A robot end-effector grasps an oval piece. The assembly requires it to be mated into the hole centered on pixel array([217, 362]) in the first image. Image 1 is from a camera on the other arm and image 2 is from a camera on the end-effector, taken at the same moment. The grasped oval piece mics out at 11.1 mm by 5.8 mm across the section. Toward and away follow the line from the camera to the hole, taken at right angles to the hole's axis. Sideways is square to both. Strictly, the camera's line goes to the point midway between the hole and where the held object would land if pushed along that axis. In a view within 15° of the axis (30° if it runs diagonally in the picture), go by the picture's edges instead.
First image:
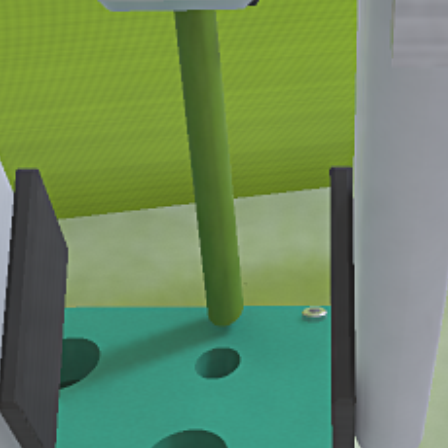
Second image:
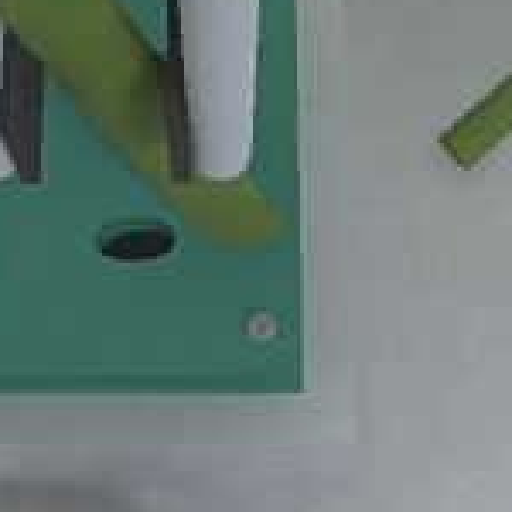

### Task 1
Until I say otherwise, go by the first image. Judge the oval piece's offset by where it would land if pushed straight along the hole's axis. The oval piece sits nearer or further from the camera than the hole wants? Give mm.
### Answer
Further, 16.0 mm.
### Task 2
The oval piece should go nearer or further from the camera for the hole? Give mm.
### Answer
Nearer, 16.0 mm.
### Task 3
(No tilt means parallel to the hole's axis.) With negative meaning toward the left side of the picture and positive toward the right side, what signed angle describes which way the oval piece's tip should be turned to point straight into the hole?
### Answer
-2°
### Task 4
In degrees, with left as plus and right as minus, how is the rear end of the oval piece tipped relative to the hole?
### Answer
+2°
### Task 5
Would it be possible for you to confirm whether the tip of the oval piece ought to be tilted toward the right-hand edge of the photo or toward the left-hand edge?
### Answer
It ought to be tilted toward the left-hand edge.
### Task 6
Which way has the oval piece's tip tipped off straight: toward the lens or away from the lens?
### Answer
Away from the lens, by 10°.
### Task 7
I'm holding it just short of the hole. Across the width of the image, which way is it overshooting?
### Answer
To the right.
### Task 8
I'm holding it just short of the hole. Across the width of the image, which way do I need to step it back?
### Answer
To the left.
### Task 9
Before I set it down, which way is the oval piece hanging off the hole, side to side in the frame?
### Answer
Right
